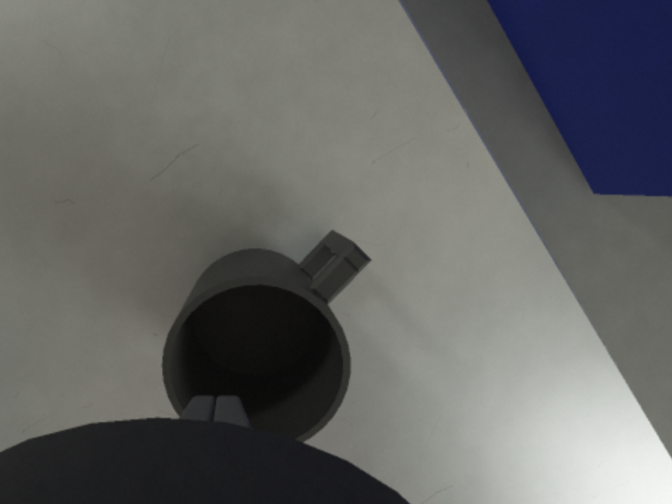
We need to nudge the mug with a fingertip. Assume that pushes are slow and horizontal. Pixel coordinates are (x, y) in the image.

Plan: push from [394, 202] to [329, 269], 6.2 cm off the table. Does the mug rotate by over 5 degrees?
No
